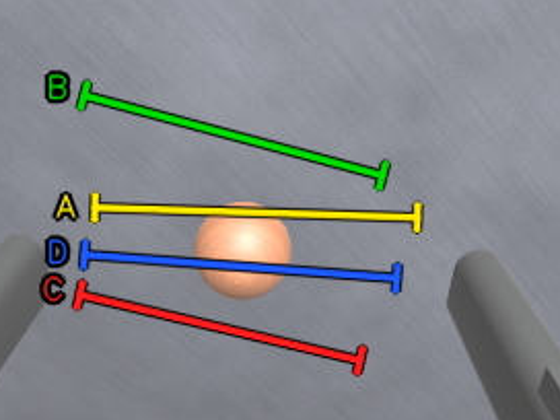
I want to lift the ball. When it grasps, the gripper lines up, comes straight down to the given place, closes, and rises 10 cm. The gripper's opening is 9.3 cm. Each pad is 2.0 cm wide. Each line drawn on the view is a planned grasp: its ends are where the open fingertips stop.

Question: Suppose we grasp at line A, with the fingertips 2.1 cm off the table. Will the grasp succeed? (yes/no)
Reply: no
